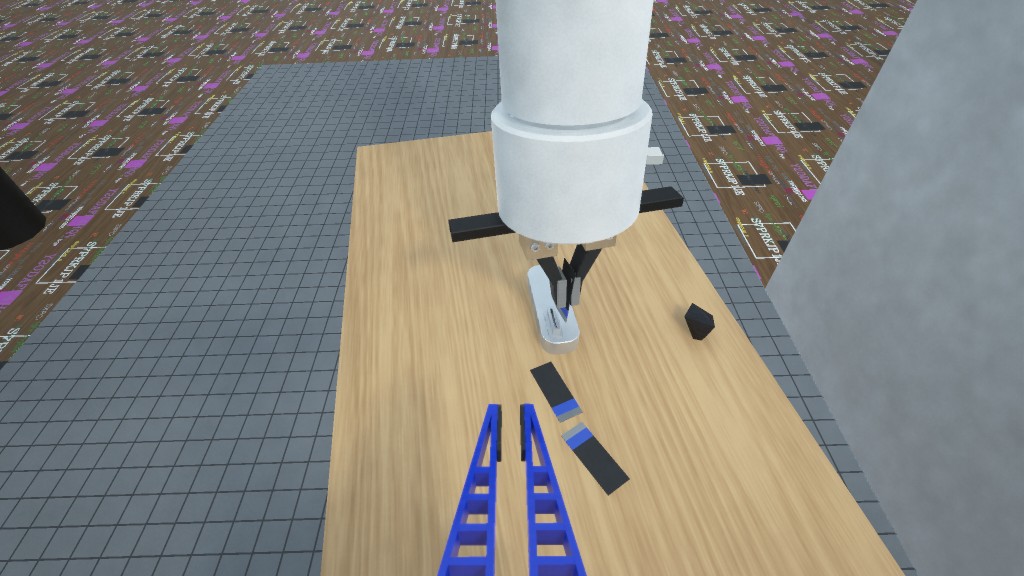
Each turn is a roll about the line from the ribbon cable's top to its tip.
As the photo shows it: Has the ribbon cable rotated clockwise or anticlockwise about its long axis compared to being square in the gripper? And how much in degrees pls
7.4° anticlockwise

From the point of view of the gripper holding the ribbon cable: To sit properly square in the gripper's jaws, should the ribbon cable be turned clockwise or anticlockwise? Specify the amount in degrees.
7.4° clockwise
